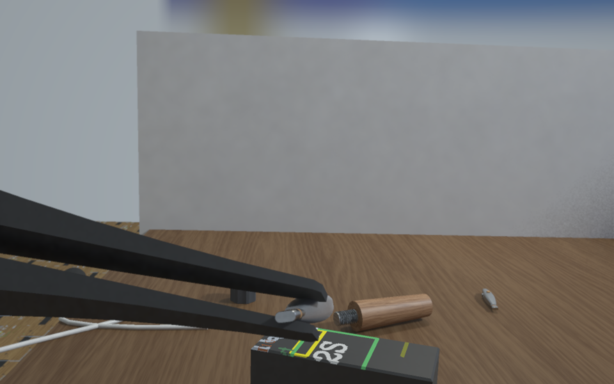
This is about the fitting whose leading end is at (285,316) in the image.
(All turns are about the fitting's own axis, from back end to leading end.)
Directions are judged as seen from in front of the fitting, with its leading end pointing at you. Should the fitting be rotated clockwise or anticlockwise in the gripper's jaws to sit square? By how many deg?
17.3° clockwise
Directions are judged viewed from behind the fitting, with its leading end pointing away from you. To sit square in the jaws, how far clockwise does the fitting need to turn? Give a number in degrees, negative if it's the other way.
-17.3
